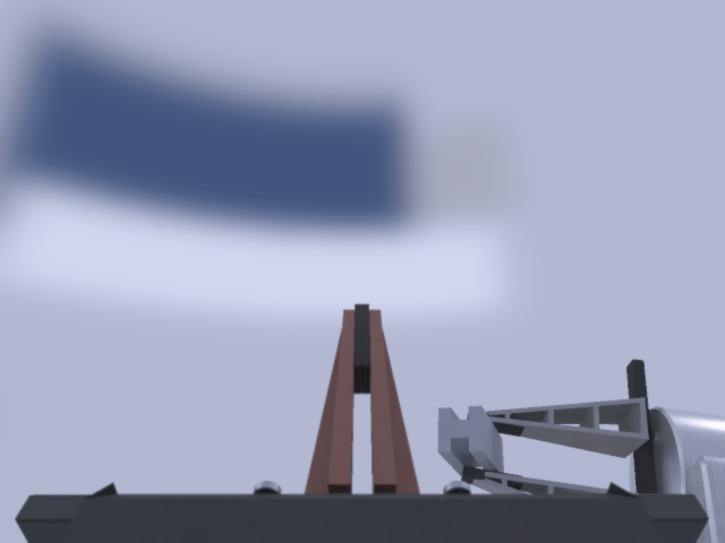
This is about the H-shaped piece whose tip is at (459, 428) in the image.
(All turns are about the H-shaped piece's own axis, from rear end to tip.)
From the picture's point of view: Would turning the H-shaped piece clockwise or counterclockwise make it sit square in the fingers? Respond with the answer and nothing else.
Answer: Clockwise
